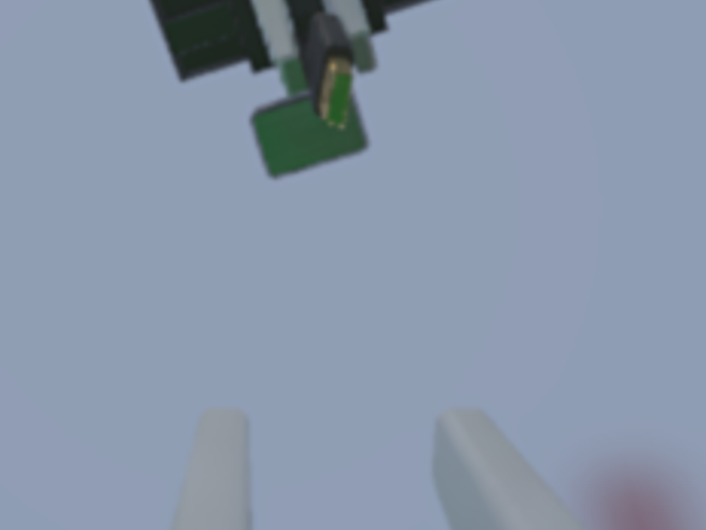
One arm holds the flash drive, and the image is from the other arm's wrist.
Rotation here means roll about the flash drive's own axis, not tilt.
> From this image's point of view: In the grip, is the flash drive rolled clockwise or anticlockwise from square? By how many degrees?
clockwise, 27°

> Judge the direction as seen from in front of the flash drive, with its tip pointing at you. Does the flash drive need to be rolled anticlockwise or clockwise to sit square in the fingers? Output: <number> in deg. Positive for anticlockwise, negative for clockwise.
27

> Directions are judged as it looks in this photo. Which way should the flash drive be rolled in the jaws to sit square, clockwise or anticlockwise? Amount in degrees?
anticlockwise, 27°
